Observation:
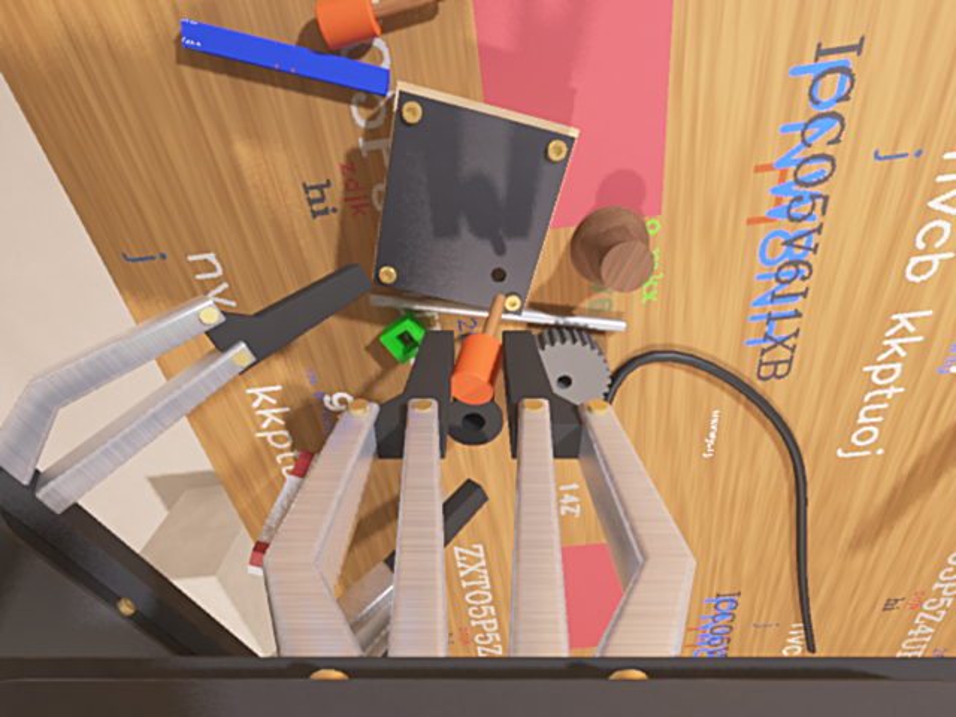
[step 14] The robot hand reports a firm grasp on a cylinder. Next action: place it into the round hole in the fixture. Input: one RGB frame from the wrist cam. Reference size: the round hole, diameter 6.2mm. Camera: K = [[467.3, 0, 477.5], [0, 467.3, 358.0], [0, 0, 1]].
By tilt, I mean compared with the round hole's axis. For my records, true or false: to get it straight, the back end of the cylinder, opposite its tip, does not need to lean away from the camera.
True
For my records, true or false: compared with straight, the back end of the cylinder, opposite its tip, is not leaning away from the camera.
False
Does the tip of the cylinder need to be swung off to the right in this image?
No.
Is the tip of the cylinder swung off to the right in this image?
Yes.
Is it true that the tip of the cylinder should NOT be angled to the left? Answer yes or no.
no
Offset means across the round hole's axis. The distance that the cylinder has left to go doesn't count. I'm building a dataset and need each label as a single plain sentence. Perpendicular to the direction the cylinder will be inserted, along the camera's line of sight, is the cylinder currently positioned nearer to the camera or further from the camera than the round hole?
It is positioned further from the camera.
